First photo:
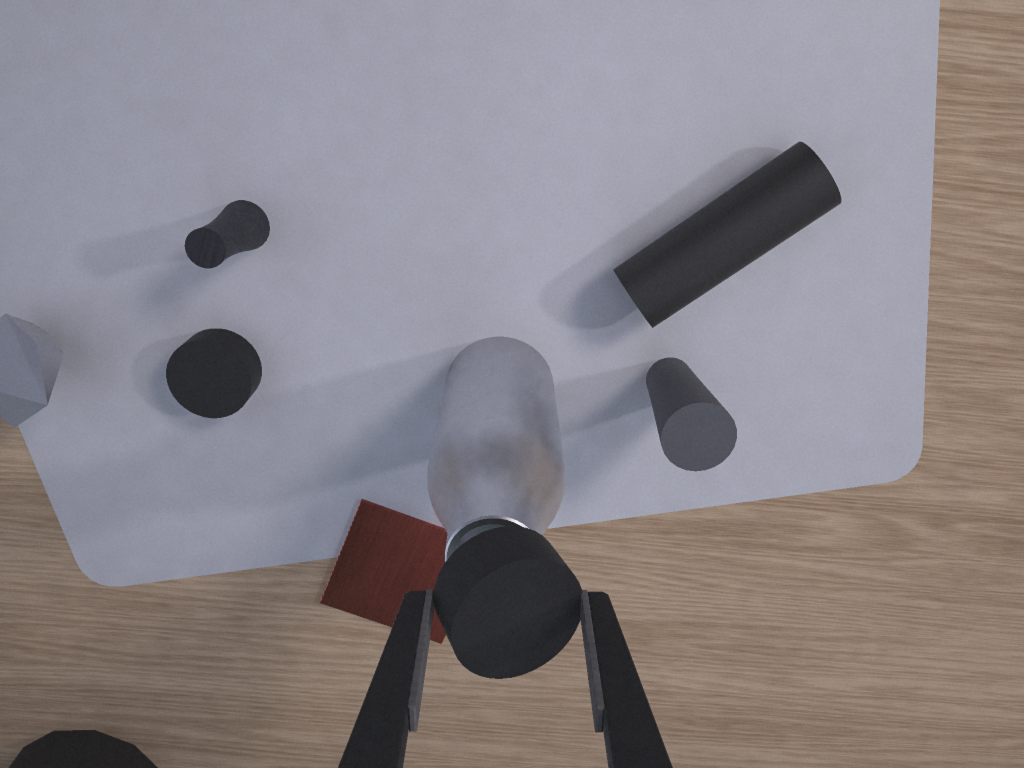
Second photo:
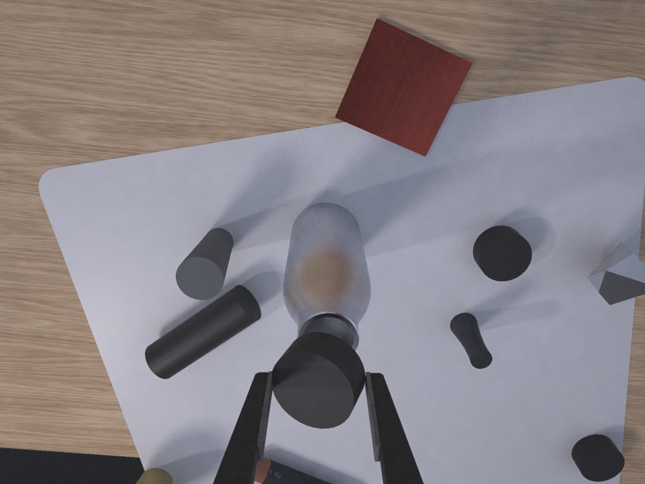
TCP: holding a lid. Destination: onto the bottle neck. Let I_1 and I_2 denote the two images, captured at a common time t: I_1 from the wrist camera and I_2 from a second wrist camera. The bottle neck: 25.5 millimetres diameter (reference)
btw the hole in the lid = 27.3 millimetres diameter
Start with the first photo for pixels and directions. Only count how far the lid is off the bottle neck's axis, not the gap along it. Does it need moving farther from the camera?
Yes.

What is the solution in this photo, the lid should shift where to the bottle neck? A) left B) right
A

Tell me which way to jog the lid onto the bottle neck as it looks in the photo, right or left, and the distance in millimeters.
Left, 1 millimeter

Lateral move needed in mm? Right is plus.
-1 mm

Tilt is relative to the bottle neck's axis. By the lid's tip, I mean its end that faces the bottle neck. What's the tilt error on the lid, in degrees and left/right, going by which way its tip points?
21.2° left
